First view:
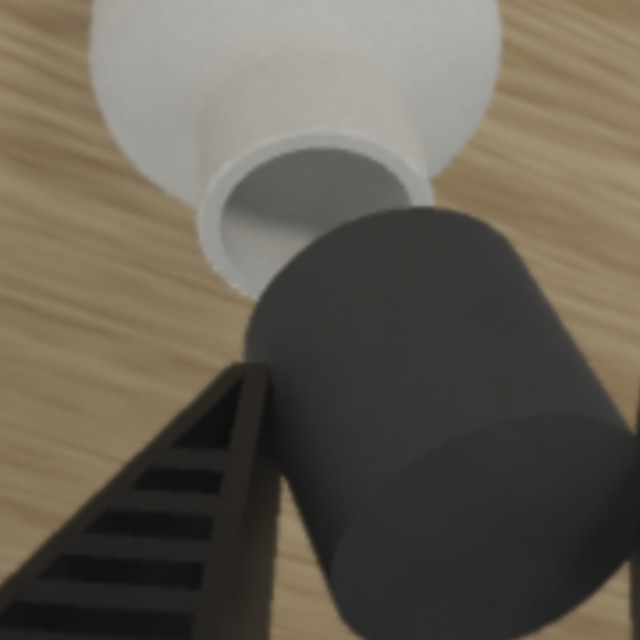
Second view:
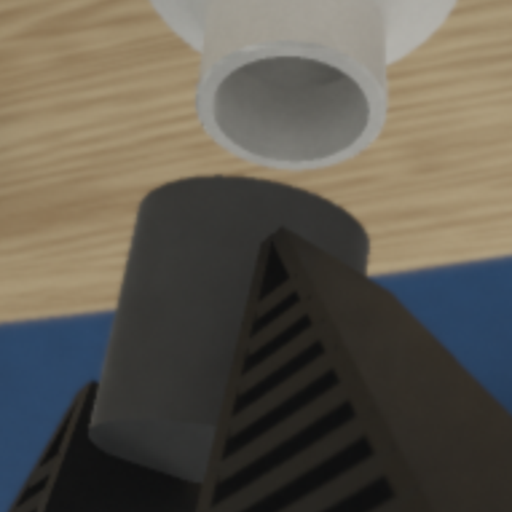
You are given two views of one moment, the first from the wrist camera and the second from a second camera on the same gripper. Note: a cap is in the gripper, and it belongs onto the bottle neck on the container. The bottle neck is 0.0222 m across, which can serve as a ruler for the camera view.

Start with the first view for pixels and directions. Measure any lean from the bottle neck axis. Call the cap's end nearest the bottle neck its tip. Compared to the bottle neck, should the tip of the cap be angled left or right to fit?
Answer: Right.
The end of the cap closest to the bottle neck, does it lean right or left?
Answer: It leans left.
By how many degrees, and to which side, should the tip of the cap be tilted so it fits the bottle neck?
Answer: 11.5° to the right
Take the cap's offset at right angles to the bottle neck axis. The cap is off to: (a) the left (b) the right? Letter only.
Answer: b
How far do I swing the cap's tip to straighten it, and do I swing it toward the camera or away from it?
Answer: 2.3°, toward the camera
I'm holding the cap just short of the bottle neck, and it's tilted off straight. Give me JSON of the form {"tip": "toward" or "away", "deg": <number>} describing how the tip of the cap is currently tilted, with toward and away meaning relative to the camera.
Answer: {"tip": "away", "deg": 2.3}
